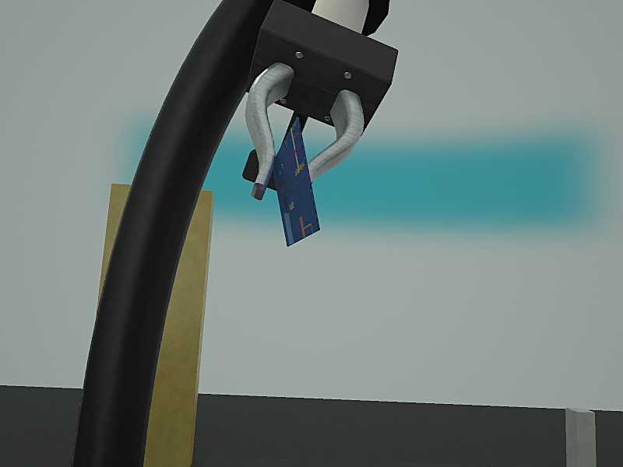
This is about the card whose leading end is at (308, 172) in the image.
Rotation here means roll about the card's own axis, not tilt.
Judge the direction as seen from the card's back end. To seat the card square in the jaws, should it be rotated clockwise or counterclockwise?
counterclockwise
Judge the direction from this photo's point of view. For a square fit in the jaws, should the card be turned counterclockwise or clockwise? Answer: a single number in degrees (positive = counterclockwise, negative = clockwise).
-30
